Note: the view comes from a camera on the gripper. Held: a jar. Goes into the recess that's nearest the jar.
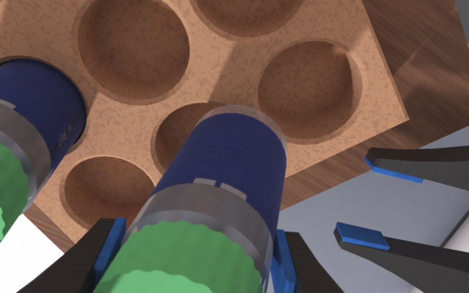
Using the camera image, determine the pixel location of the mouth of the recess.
(203, 149)

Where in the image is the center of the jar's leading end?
(239, 147)

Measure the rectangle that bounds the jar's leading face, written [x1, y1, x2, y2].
[198, 108, 281, 183]

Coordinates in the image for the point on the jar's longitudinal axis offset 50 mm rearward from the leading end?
(195, 264)

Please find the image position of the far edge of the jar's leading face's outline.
(237, 182)

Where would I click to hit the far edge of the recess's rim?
(203, 190)

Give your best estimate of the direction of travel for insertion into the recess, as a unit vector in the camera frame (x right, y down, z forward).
[-0.01, -0.49, 0.87]

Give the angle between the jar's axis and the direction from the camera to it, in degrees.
29.5 deg

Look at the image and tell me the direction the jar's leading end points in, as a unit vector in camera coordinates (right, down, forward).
[0.19, -0.46, 0.87]

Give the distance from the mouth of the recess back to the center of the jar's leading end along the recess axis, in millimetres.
5.1 mm

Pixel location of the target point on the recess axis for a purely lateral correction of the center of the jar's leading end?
(203, 158)

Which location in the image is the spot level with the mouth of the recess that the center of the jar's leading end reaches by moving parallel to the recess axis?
(239, 139)

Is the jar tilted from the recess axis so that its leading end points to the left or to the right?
right

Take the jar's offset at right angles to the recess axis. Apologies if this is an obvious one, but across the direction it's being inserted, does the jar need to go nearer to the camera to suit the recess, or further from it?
further

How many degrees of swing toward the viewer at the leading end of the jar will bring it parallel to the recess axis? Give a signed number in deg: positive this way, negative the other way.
0.8
